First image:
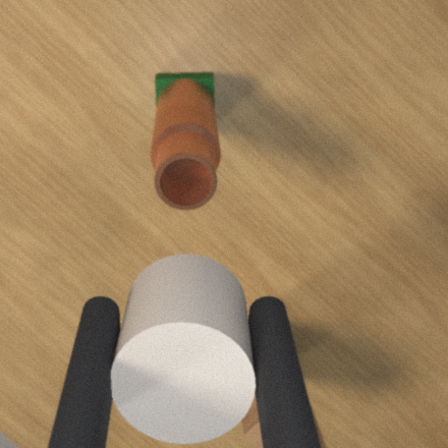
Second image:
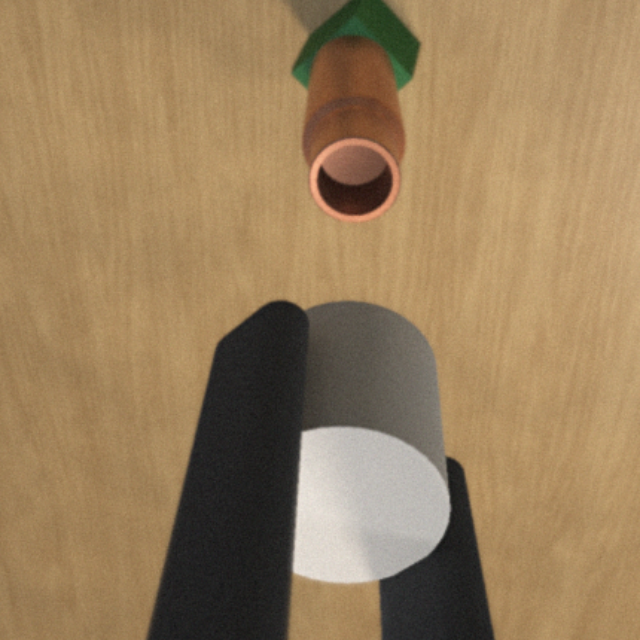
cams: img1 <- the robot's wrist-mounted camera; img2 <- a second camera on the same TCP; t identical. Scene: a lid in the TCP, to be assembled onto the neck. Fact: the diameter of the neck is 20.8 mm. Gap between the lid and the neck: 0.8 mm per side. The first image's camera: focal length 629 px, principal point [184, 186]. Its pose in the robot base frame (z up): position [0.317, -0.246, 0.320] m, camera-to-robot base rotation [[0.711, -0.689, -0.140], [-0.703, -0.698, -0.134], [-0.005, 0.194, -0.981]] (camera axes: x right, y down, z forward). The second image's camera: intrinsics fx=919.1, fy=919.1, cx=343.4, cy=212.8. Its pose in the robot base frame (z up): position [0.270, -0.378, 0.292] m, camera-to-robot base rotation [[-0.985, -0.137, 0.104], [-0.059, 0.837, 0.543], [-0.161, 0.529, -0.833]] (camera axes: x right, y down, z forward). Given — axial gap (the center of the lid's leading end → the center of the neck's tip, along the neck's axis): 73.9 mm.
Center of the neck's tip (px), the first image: [185, 182]
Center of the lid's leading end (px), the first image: [186, 307]
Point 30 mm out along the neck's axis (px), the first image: [185, 224]
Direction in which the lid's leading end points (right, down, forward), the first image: [0.03, -0.34, 0.94]
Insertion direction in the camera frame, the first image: [0.00, -0.40, 0.92]
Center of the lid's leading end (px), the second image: [349, 373]
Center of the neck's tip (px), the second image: [354, 181]
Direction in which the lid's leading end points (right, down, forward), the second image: [0.03, -0.47, 0.88]
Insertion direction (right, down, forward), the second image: [0.00, -0.40, 0.91]
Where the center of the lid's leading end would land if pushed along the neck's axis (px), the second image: [347, 186]
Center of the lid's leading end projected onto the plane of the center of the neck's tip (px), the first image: [185, 176]
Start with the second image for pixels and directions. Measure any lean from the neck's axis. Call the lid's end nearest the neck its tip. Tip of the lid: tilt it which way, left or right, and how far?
2° to the left
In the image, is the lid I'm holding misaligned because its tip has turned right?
Yes
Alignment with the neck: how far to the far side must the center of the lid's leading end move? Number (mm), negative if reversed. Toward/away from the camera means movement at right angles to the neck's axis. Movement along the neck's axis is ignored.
-1.2
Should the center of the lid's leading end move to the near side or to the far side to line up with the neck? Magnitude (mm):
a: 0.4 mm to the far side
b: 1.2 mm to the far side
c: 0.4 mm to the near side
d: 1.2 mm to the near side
d
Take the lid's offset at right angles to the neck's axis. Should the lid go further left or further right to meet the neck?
right
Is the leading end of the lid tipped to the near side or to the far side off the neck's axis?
Near side
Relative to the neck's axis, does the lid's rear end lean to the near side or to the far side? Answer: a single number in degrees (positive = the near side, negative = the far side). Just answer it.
-4
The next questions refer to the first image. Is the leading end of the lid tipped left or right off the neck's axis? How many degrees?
Right, 2 degrees
